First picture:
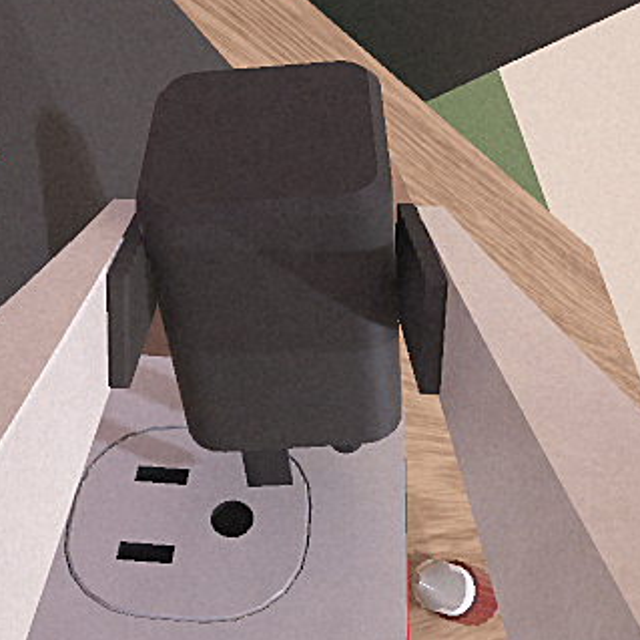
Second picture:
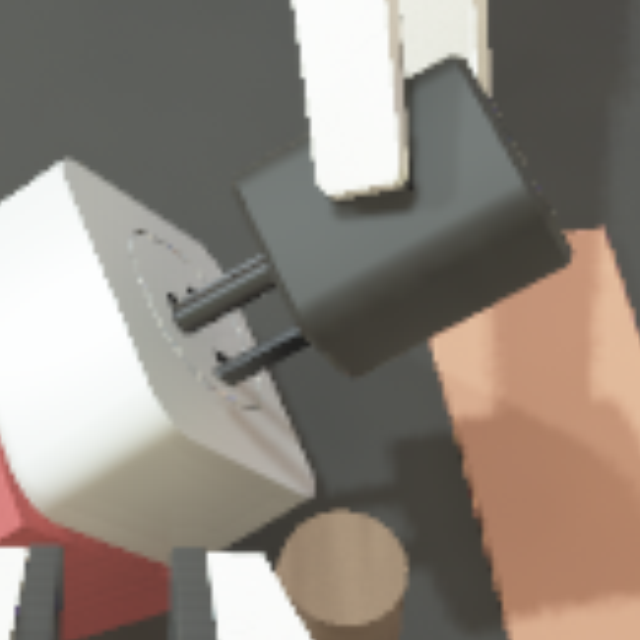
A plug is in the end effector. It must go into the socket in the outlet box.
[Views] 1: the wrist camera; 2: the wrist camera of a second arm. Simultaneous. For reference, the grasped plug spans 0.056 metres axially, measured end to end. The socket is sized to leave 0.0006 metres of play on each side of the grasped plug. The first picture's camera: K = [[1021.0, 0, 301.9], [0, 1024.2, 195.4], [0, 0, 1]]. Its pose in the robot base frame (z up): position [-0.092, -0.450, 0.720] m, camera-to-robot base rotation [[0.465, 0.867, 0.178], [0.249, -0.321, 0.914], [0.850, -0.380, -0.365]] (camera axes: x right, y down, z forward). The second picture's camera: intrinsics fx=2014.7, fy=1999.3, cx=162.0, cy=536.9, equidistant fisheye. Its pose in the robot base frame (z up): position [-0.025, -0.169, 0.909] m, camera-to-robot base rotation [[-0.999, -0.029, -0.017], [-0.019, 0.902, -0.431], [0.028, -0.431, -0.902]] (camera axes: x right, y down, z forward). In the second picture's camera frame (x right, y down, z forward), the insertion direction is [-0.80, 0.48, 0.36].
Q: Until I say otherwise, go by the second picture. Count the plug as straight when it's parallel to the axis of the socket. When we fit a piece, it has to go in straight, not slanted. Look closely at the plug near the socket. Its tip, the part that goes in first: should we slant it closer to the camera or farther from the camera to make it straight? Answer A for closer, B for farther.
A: B

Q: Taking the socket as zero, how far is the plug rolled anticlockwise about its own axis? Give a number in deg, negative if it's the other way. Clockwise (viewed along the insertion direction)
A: +4

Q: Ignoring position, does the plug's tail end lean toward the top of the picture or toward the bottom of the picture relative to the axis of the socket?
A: down

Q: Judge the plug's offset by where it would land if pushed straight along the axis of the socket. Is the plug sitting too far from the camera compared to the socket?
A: No

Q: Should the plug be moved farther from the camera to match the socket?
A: Yes
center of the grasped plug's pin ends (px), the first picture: (306, 444)
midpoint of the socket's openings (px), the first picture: (190, 515)
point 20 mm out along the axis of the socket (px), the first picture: (185, 421)
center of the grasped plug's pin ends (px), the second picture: (192, 334)
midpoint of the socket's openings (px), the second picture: (197, 320)
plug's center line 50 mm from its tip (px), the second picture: (487, 173)
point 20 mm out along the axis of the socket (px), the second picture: (300, 254)
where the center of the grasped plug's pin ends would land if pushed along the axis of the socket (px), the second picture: (172, 347)
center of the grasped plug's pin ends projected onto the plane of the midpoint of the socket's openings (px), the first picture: (305, 461)

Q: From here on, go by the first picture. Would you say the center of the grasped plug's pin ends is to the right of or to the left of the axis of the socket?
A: right

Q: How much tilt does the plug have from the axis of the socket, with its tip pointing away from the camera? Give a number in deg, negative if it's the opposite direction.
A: -1
